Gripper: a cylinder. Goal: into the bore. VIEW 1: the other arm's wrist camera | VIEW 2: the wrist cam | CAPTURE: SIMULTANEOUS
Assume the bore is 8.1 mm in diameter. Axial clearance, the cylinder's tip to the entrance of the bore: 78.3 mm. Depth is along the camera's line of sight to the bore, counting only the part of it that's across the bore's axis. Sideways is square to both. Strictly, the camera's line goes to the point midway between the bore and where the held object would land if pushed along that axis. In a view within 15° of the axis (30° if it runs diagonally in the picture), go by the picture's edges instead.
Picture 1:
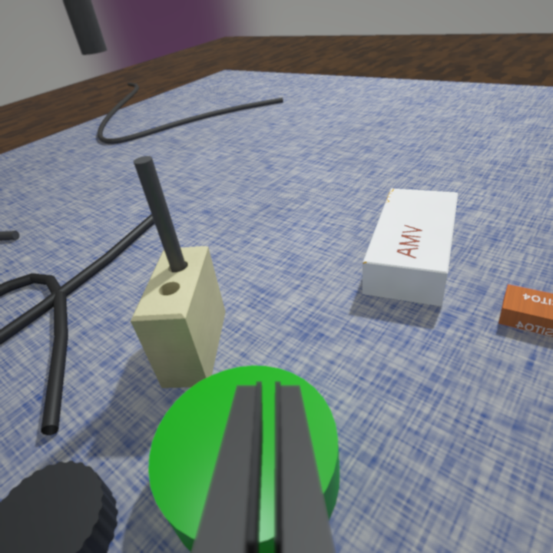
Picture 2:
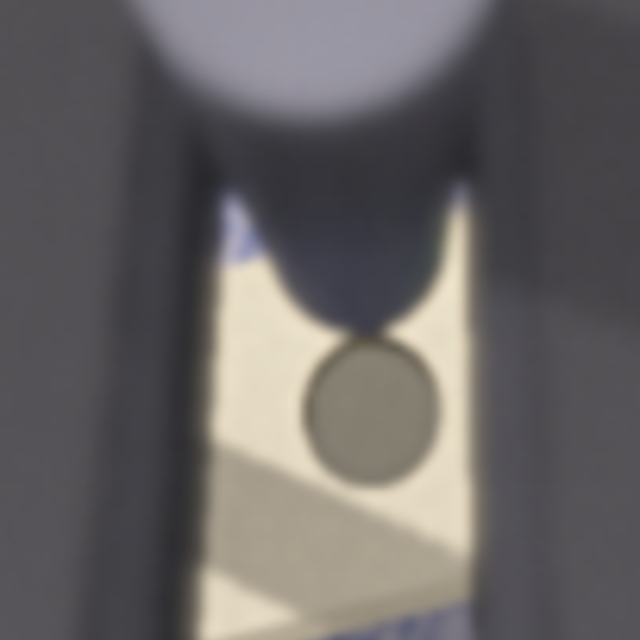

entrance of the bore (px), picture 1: (169, 288)
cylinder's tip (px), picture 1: (94, 52)
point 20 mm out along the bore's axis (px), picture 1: (153, 243)
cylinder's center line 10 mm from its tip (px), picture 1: (78, 5)
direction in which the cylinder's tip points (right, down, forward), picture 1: [0.11, 0.78, 0.61]
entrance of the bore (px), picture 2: (372, 410)
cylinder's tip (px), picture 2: (358, 237)
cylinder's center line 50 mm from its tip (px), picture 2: (326, 17)
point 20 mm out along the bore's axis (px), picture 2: (368, 399)
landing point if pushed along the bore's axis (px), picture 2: (375, 344)
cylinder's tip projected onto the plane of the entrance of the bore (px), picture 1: (177, 289)
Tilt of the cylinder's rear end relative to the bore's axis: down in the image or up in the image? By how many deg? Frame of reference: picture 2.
up, 0.5 deg
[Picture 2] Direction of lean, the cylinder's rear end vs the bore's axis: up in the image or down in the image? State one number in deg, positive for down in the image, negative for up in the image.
-0.5
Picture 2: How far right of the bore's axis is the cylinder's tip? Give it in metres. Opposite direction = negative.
0.000
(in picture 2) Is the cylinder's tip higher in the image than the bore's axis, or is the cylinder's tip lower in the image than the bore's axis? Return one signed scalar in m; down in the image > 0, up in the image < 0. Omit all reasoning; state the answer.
-0.003
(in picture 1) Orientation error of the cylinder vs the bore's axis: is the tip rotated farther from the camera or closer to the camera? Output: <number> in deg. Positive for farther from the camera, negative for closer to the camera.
0.3
